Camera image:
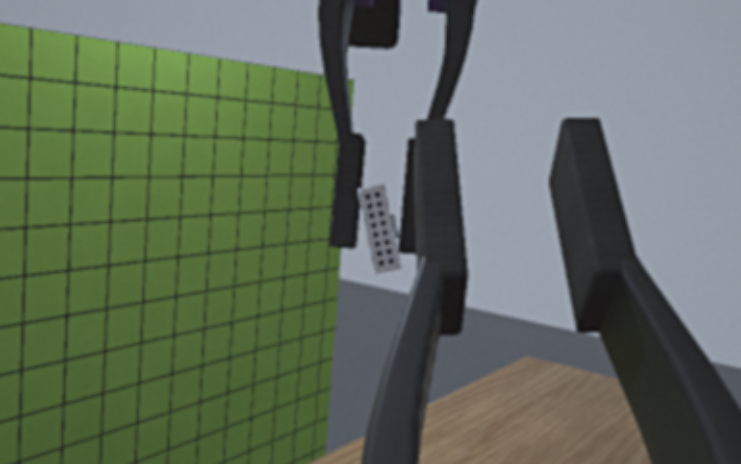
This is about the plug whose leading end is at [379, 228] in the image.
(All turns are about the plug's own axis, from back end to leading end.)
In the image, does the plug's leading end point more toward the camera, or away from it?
Toward

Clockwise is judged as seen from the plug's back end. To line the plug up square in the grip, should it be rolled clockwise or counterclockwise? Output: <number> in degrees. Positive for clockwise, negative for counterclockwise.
-17

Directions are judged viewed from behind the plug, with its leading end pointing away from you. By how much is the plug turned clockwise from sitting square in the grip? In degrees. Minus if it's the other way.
17

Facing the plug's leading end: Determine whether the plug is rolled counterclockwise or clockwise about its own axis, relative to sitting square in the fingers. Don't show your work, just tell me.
Counterclockwise

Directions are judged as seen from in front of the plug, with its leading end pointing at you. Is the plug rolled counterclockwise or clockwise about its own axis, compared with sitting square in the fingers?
Counterclockwise
